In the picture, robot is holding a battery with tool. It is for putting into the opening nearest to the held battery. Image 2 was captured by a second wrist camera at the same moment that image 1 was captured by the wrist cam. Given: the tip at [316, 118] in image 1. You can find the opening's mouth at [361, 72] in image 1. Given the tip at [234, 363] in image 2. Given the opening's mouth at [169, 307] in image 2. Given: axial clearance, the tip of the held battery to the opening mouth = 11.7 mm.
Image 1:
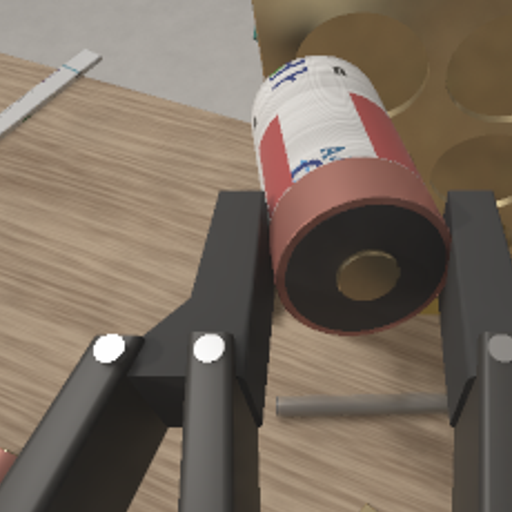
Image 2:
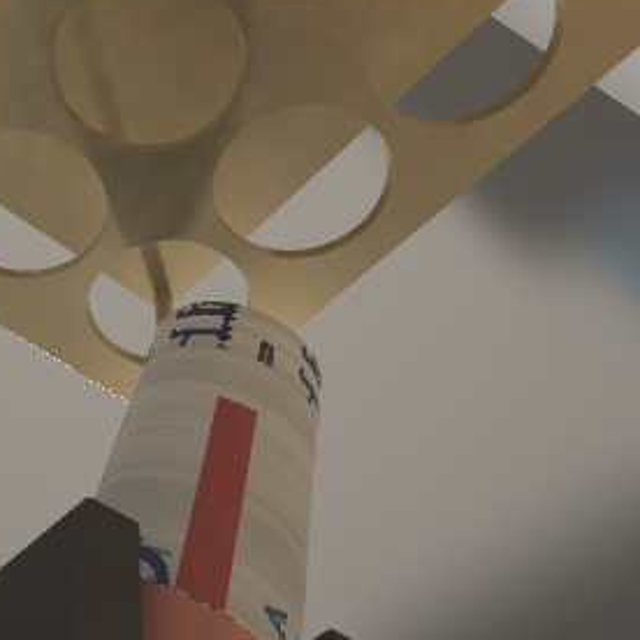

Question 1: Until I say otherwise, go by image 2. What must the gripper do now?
Tilt the battery's back end 20° right, pivoting on its tip. Move the battery 11.4 mm left and 5.5 mm to the near side. Then guide it straight in.
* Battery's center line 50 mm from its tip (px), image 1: [355, 236]
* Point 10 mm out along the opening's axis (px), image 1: [362, 99]
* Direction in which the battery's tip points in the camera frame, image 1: [-0.20, -0.64, 0.74]
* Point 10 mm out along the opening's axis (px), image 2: [172, 343]
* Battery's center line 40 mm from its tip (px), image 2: [185, 587]
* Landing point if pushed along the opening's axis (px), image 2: [225, 320]
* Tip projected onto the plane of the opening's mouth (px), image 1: [318, 88]

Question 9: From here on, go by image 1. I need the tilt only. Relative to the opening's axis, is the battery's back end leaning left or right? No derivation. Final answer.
Right

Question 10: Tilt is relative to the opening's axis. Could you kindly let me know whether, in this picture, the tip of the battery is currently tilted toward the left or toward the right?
The tip is tilted toward the left.
